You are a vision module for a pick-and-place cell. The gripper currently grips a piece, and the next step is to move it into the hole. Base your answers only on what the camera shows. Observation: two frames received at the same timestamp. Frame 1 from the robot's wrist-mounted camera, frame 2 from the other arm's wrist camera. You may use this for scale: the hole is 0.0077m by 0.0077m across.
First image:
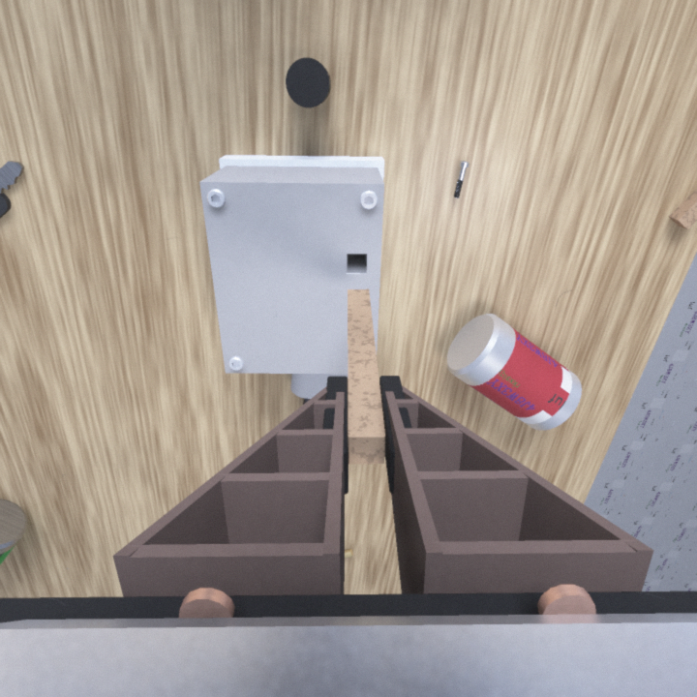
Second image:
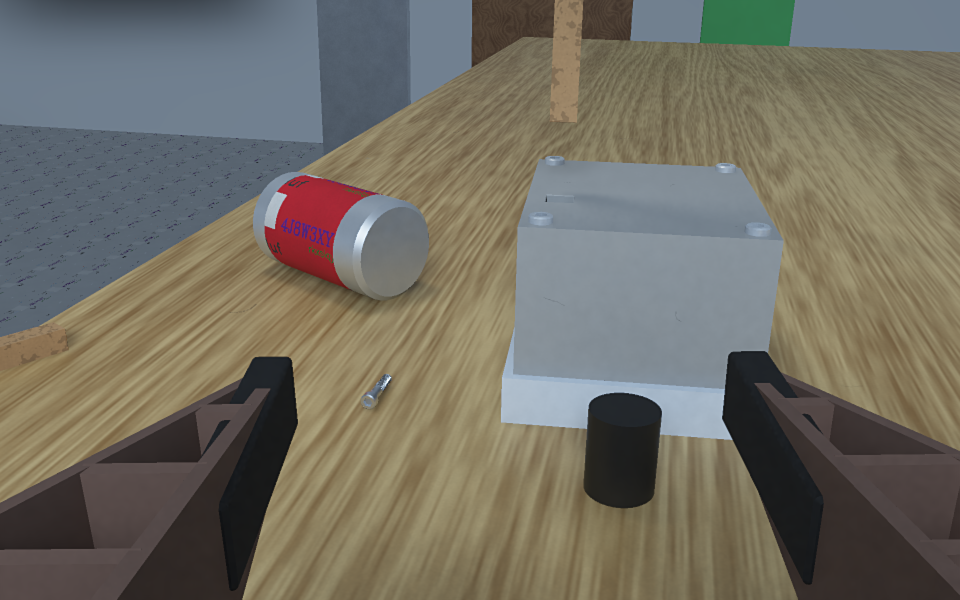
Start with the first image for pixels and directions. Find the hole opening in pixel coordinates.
(356,263)
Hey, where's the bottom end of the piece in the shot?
(358,299)
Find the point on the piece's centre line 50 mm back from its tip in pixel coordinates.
(362,373)
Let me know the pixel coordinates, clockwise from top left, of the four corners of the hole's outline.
(346,254), (367,254), (366,273), (346,273)
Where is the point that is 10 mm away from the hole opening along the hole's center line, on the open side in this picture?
(357,272)
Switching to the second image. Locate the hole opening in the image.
(559,198)
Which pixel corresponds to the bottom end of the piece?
(563,120)
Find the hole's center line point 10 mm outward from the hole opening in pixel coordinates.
(561,164)
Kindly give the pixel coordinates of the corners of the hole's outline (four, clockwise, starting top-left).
(547,194), (573,195), (573,202), (545,201)
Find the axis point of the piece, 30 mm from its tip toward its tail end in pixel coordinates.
(568,8)
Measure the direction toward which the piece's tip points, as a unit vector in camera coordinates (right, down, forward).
[-0.02, 0.93, 0.36]
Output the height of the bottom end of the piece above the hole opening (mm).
21.3 mm
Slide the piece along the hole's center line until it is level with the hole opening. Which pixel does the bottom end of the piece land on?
(559,193)
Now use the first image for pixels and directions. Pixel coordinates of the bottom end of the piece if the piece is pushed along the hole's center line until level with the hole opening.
(357,278)
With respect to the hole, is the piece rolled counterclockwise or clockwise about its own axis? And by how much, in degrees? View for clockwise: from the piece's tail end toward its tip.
Counterclockwise, 1 deg
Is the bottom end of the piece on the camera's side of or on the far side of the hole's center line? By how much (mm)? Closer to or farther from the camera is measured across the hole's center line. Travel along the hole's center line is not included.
Far side, 5.8 mm
